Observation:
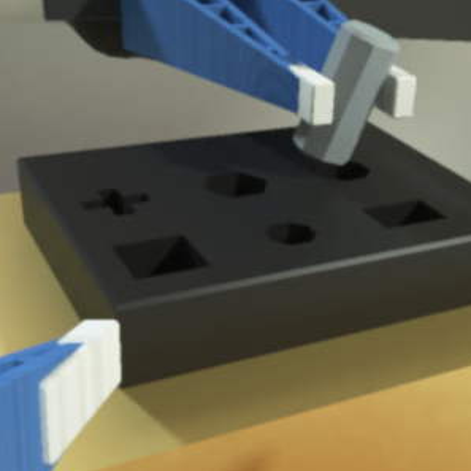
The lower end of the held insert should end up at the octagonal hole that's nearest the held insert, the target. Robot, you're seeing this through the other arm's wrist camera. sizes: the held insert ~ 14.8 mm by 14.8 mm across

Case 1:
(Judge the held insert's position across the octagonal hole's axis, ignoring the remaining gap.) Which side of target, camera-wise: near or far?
Near.

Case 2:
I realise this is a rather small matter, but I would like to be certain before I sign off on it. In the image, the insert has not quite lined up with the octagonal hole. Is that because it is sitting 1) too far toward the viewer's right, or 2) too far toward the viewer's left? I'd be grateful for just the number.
2

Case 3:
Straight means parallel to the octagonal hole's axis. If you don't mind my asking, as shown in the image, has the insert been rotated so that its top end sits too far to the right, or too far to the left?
Its top end sits 20° too far to the right.

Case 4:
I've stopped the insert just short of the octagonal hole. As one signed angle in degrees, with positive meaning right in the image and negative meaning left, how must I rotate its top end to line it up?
-20°

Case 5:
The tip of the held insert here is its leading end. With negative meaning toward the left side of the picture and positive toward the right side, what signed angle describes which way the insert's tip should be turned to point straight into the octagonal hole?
+20°
